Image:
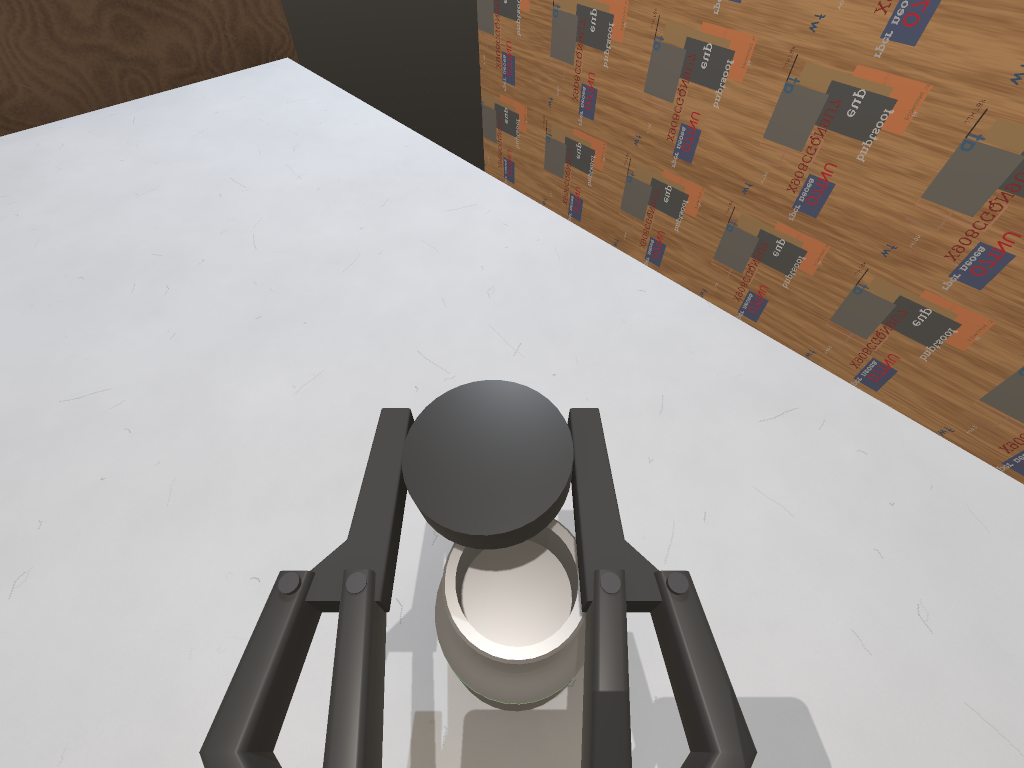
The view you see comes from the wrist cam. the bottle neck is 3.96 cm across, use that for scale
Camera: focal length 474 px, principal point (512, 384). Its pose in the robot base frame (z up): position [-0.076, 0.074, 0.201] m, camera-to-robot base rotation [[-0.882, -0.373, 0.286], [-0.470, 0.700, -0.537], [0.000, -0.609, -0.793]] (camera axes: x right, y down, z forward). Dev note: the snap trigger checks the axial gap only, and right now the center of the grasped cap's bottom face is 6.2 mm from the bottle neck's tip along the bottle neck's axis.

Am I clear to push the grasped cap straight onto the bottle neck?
Not yet. Tilt the grasped cap's upper end 3.8° to the right and 2.0° further from the camera, pivoting on its bottom. Shift the grasped cap 6 mm to the right and 29 mm nearer to the camera. Then slide it straight on.
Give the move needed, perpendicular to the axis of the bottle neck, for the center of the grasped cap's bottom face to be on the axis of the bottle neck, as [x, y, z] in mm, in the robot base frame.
[-19.8, 21.9, 0.0]
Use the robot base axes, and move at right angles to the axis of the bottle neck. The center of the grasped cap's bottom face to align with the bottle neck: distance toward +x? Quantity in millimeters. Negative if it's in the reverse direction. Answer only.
-20
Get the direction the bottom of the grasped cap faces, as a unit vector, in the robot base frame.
[-0.04, -0.06, -1.00]
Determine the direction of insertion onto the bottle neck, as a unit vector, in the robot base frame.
[0.00, 0.00, -1.00]
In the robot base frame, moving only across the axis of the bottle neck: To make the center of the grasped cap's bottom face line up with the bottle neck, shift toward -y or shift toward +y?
+y
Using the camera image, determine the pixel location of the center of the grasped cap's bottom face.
(491, 468)
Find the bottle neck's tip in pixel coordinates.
(516, 577)
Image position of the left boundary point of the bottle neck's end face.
(444, 581)
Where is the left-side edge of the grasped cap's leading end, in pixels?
(412, 474)
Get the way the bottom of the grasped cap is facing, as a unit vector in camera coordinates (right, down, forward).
[0.06, 0.58, 0.81]
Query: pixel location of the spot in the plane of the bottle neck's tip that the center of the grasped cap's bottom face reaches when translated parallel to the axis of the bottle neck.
(492, 478)
